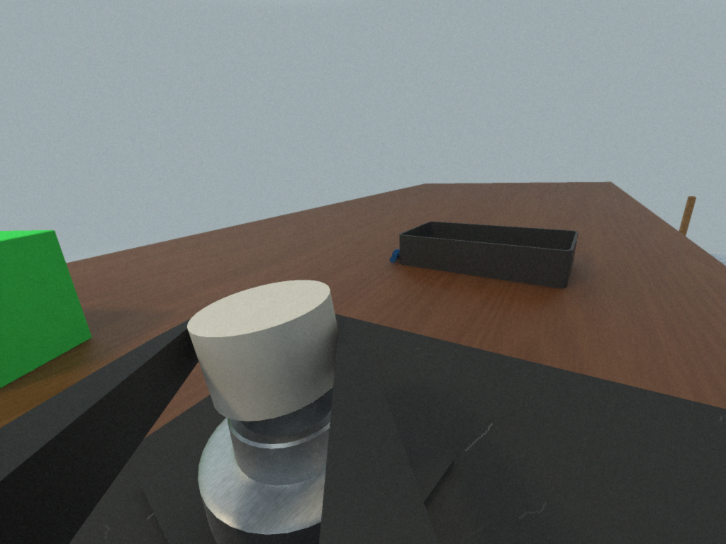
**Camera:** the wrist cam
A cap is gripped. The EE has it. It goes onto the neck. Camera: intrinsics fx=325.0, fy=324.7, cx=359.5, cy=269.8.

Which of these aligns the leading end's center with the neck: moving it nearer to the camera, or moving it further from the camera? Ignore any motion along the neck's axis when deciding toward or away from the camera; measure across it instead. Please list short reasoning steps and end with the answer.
Leading end at [281, 374], neck at [288, 398]
Gap along the axis ≈ 9.7 mm
Pushed straight on, it lands at [284, 395]
Its miss has a component of 3.8 px further from the camera
Scale that way ≈ 1.64 px/mm
Offset = 3.8 / 1.64 = 2.3 mm
Answer: nearer
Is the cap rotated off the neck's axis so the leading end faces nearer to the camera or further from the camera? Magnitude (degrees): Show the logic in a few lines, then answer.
Leading end at [281, 374]
30 mm back along its center line: [262, 303]
If it were straight, that would be at [270, 303]
The difference has a component of 2.5 px further from the camera
At about 1.06 px/mm, that's 2.5 / 1.06 = 2.4 mm
Its top leans asin(2.4 / 30) = 5° that way, so its leading end points nearer to the camera
Answer: nearer, 5°
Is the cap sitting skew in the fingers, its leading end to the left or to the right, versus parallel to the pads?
right
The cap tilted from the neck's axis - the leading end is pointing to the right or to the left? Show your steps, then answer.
Leading end at [281, 374]
30 mm back along its center line: [262, 303]
If it were straight, that would be at [270, 303]
The difference has a component of 8.6 px to the left
At about 2.89 px/mm, that's 8.6 / 2.89 = 3.0 mm
Its top leans asin(3.0 / 30) = 6° that way, so its leading end points to the right
Answer: right
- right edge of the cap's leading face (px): [342, 355]
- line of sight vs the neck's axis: 52°
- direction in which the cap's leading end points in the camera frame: [0.17, 0.95, 0.27]
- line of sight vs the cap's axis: 60°
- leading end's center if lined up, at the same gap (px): [285, 377]
